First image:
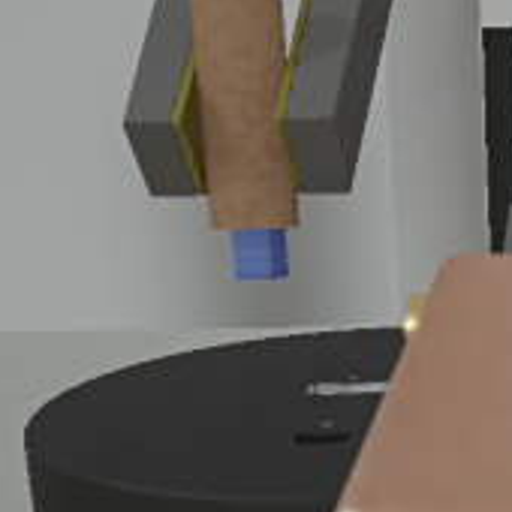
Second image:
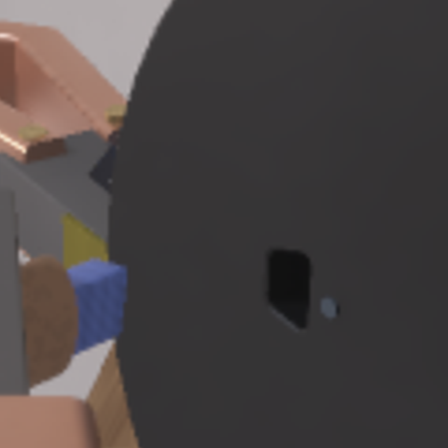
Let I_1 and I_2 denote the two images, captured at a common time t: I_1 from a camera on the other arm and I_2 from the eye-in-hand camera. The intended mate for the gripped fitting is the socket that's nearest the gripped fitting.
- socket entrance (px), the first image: (321, 437)
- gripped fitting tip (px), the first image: (259, 278)
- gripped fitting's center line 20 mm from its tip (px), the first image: (246, 130)
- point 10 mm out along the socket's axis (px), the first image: (316, 369)
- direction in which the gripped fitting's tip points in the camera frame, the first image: [0.03, 0.97, 0.23]
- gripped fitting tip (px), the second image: (107, 292)
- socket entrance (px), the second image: (286, 286)
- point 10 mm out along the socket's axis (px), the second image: (214, 317)
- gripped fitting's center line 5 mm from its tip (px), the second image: (66, 309)
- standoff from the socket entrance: 23.2 mm
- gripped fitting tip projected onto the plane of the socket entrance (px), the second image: (285, 222)
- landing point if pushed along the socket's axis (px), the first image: (273, 440)
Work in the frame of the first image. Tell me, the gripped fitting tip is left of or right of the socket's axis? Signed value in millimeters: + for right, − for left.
-6.7
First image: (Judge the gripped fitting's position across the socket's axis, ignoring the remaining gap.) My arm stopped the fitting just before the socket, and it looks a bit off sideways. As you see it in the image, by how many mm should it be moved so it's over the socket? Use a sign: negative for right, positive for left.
-6.7 mm
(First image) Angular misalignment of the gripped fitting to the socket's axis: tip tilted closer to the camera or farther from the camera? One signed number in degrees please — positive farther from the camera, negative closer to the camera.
-2.2
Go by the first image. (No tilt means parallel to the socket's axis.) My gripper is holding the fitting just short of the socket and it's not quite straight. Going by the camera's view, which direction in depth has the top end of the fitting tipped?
Away from the camera
